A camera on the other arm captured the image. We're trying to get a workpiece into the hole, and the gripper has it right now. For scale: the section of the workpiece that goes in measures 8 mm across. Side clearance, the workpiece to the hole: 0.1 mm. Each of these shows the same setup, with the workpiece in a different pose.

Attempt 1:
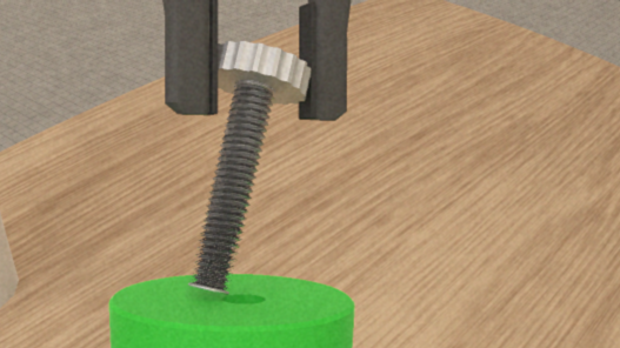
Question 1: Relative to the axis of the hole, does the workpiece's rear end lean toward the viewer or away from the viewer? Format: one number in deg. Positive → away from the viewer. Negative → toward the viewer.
12
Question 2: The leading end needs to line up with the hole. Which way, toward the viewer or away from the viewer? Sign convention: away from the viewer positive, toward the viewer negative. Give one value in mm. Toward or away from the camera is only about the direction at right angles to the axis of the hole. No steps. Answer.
1.6
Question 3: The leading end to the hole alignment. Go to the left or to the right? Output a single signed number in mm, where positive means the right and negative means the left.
6.5

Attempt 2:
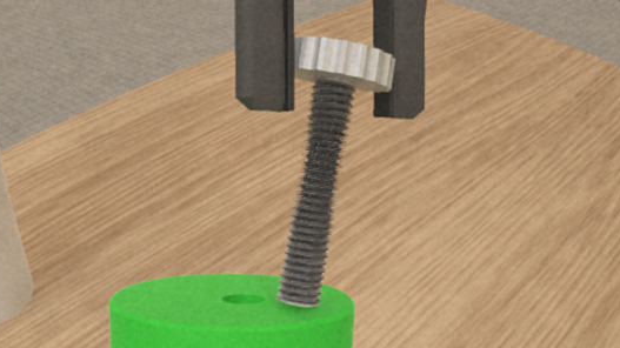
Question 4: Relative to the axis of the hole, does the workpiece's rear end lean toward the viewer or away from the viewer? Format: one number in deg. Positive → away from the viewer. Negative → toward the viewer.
1
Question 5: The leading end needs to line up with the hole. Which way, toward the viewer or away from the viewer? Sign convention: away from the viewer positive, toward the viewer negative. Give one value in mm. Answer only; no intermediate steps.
6.3
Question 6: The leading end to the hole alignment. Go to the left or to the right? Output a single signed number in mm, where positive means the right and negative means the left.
-9.8

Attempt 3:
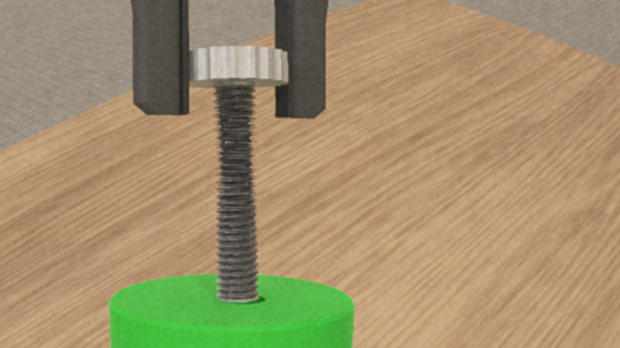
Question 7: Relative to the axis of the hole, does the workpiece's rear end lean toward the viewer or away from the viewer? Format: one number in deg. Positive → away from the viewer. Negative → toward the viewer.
0
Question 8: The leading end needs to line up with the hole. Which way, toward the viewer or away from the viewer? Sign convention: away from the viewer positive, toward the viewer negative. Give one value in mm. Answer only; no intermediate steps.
0.9
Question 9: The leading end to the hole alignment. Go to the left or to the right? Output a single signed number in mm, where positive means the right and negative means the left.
1.1

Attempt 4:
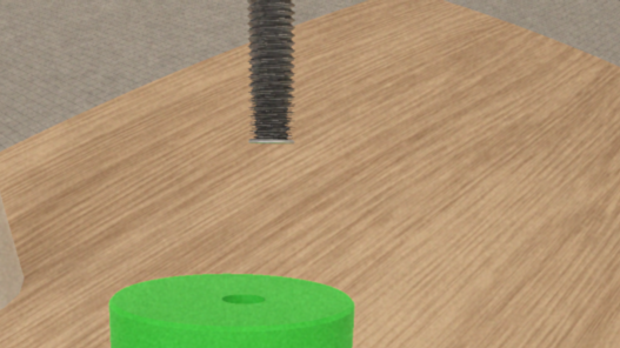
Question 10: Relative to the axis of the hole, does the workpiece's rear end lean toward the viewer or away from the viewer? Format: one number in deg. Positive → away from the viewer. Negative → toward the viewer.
0
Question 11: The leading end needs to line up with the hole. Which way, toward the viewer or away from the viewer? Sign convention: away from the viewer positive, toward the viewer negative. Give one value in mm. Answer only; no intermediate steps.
9.3
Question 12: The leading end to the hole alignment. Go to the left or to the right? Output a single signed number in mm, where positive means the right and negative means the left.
-4.6

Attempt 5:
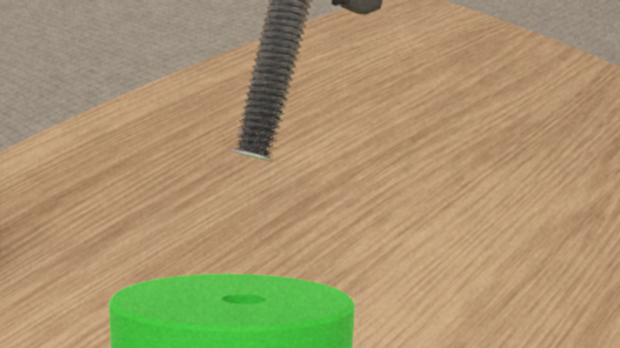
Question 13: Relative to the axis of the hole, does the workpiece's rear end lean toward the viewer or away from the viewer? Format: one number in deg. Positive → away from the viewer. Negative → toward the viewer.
2
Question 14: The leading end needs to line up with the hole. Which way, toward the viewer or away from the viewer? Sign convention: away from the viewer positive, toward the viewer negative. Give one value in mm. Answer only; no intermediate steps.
-2.1
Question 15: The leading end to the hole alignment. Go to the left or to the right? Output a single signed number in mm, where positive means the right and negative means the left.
-1.3

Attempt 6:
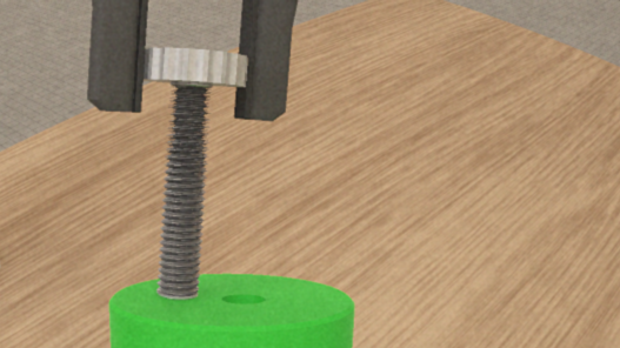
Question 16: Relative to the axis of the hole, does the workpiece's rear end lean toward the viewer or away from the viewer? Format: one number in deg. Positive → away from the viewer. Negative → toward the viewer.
-3
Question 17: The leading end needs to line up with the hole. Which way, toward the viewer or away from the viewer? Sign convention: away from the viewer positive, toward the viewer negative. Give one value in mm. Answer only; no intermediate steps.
-1.6
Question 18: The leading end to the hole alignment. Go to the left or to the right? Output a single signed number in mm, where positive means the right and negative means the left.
12.3

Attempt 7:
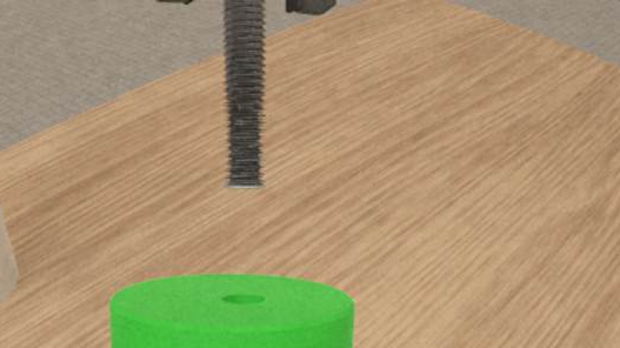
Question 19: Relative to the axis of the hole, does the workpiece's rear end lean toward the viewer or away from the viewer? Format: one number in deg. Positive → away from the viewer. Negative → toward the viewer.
0
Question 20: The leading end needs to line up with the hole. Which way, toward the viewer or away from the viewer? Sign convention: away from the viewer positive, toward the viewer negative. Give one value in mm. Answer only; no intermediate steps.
0.0
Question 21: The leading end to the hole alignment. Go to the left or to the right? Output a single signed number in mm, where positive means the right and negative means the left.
0.0
